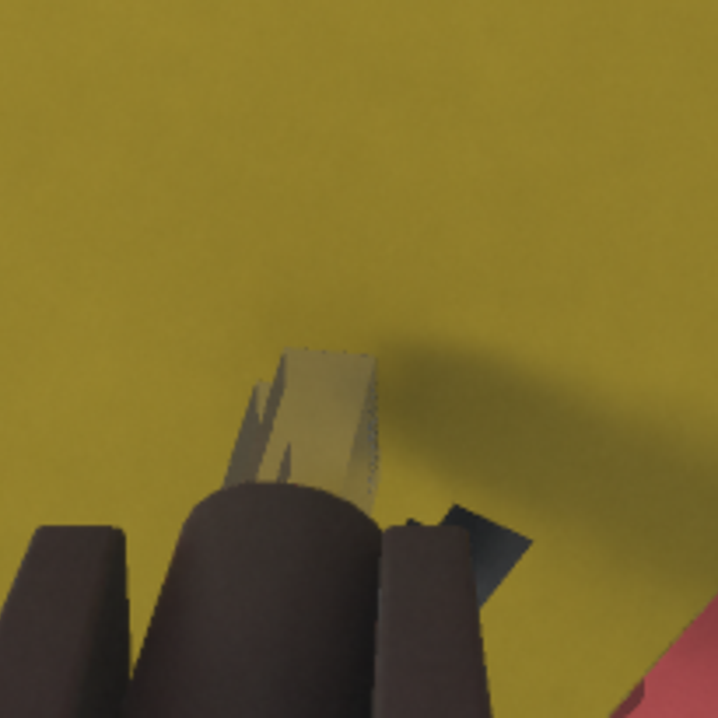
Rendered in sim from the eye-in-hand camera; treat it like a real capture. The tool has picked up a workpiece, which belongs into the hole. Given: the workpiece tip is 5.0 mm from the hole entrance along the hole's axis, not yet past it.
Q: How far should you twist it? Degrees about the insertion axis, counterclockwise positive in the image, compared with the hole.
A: -29
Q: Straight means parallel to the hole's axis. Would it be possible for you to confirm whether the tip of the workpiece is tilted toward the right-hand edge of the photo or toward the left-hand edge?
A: It is tilted toward the right-hand edge.
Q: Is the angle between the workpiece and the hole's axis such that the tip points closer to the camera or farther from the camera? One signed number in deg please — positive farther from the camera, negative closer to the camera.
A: 1
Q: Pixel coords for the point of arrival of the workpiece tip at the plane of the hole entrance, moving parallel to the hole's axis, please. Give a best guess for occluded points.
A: (343, 365)
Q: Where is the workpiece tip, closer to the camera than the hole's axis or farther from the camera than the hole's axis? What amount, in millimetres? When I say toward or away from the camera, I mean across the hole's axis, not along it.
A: 18.5 mm closer
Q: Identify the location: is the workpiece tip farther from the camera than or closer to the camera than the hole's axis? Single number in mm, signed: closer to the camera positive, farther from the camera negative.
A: 18.5
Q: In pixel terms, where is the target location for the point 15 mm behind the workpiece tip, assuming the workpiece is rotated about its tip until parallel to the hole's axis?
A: (298, 568)
